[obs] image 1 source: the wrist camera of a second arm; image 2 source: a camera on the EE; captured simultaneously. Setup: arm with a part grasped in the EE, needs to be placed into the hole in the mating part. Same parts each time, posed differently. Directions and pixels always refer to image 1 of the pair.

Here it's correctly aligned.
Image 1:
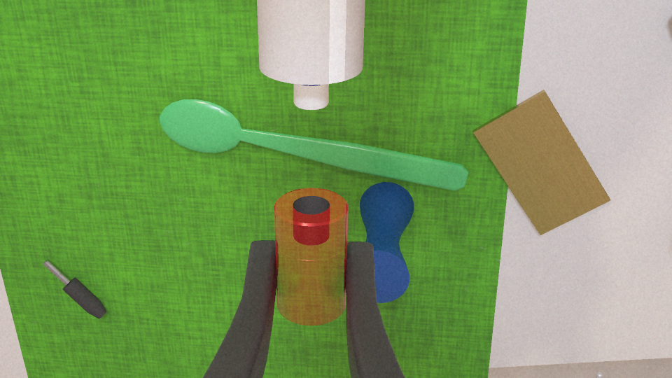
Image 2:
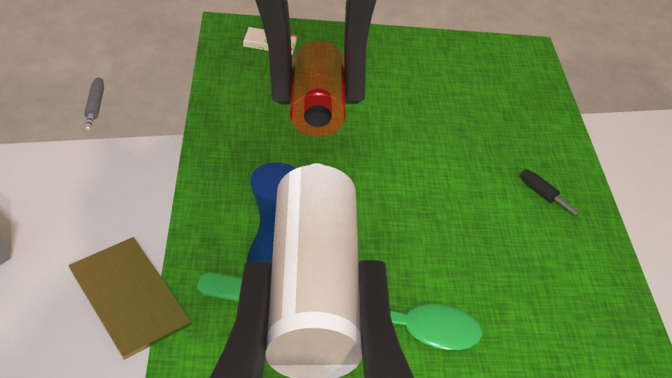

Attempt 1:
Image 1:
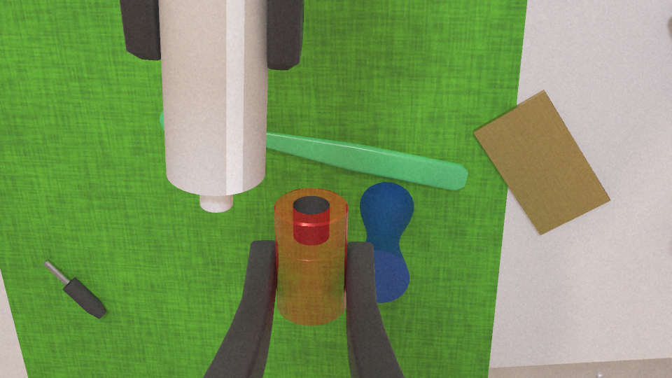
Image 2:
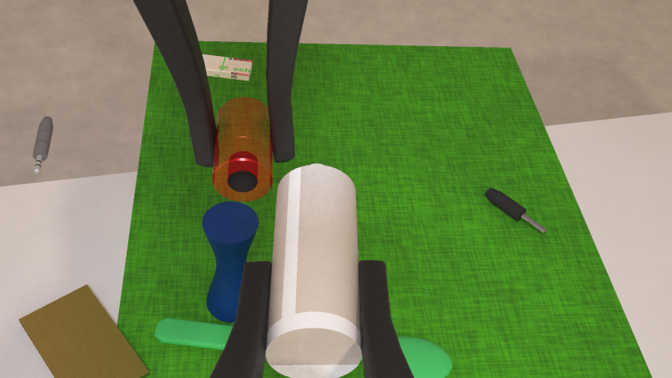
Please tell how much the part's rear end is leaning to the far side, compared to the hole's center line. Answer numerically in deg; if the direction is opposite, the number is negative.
0
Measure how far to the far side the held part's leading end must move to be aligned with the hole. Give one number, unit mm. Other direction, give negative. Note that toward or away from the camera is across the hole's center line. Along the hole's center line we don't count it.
0.7
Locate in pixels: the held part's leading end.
[216, 204]
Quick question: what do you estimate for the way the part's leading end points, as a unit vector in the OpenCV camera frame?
[-0.07, 0.87, 0.48]

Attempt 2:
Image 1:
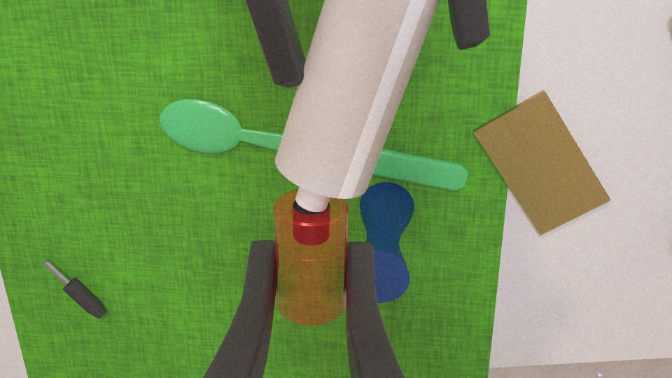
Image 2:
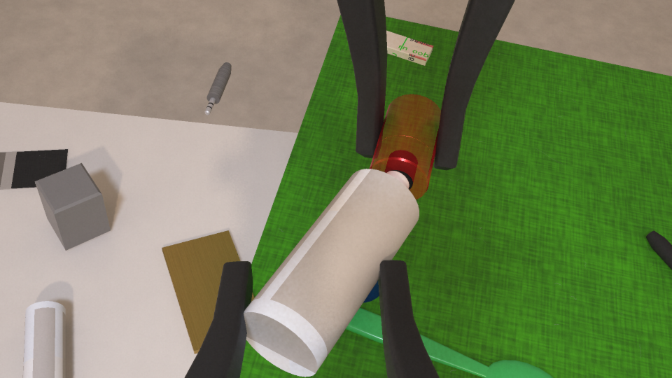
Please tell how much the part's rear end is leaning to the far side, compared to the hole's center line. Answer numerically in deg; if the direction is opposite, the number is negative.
1
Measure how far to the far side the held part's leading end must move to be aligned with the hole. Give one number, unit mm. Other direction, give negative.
1.2
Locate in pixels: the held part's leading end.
[310, 203]
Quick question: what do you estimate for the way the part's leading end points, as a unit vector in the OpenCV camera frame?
[-0.31, 0.84, 0.44]

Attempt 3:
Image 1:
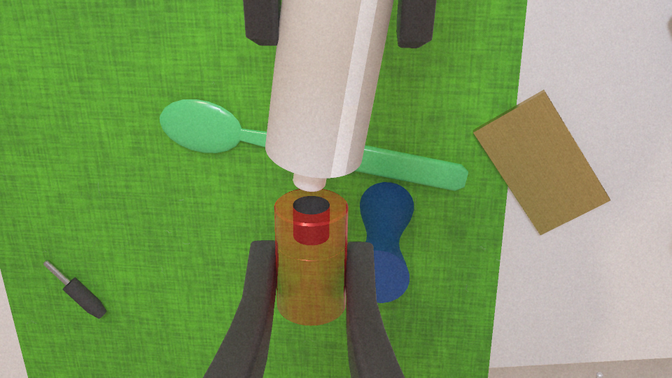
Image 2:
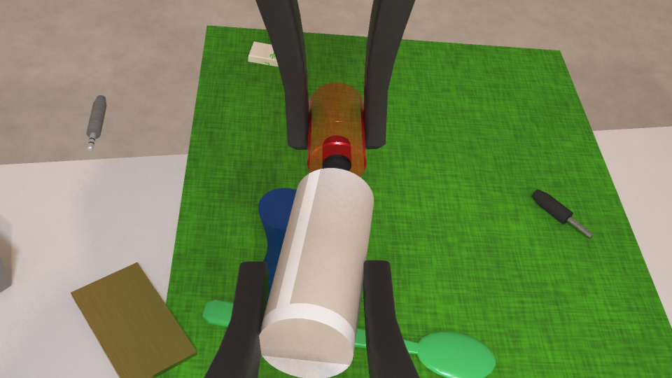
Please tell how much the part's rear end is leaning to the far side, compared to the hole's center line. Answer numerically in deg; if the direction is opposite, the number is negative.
-4
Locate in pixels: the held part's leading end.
[309, 182]
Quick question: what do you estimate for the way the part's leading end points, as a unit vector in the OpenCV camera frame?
[-0.15, 0.83, 0.54]
